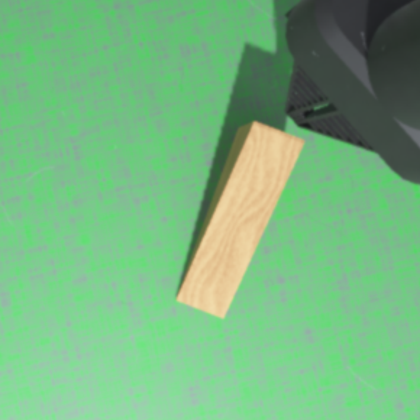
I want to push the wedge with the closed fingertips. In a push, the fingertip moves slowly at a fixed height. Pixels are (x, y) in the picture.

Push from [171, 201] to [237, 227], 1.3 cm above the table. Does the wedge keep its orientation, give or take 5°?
No.
